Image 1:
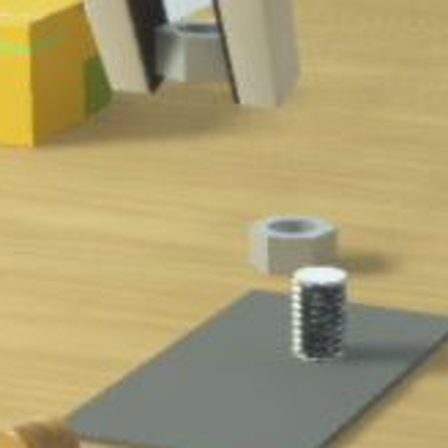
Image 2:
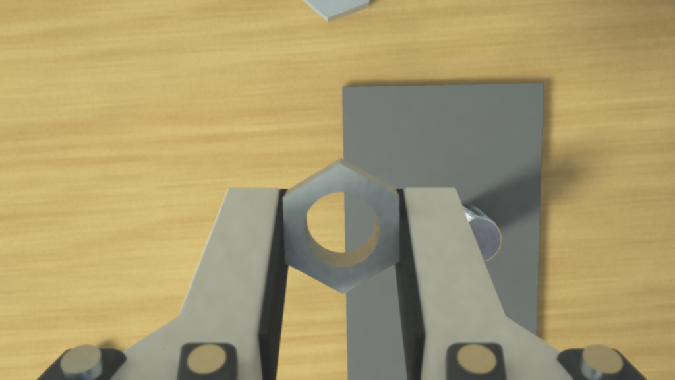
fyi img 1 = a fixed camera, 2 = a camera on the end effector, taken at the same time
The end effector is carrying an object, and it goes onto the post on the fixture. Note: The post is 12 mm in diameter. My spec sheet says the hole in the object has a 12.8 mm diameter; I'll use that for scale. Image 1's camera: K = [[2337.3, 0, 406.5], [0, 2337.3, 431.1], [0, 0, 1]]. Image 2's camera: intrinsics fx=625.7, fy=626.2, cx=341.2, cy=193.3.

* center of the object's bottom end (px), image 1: (206, 73)
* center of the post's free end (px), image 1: (320, 274)
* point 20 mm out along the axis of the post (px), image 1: (321, 185)
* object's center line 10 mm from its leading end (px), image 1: (206, 29)
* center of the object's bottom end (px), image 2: (341, 218)
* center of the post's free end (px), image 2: (478, 240)
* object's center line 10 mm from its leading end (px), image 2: (341, 229)
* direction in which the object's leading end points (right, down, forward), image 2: [0.00, -0.15, 0.99]
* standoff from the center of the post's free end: 38.4 mm
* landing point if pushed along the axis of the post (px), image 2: (341, 188)
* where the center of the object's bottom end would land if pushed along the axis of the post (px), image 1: (207, 240)

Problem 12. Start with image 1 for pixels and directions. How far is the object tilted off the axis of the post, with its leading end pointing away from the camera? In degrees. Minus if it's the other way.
0

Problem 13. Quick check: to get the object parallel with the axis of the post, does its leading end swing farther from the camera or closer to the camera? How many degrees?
0 deg

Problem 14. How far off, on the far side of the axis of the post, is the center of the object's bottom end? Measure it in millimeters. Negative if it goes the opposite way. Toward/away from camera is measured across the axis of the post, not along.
25.8

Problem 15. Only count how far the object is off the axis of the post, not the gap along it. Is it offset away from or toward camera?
Away

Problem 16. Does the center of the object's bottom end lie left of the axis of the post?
yes

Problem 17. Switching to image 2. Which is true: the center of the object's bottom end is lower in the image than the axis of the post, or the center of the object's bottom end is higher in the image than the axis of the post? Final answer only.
higher

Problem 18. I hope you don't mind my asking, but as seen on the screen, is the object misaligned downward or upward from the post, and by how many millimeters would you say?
Upward, 12.9 mm
